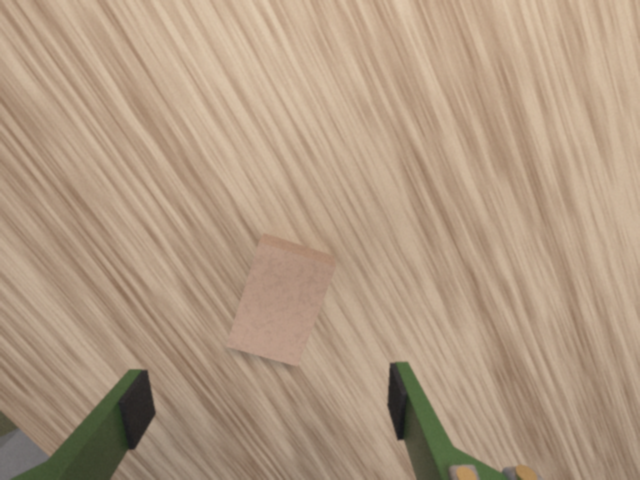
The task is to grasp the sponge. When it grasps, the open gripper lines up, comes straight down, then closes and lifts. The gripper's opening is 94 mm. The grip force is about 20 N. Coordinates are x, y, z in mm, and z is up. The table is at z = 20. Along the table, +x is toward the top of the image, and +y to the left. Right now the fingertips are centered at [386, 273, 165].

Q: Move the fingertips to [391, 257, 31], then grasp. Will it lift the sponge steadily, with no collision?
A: No.

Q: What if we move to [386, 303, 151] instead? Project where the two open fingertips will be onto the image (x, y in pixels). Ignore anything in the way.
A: [98, 368] and [312, 362]

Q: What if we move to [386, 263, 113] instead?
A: [216, 321] and [384, 317]

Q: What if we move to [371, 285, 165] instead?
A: [126, 422] and [355, 415]

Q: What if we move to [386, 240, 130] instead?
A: [251, 339] and [436, 334]

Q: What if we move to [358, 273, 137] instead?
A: [187, 396] and [371, 391]

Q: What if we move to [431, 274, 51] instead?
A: [218, 218] and [351, 216]

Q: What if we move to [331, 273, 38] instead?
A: [235, 333] and [348, 330]
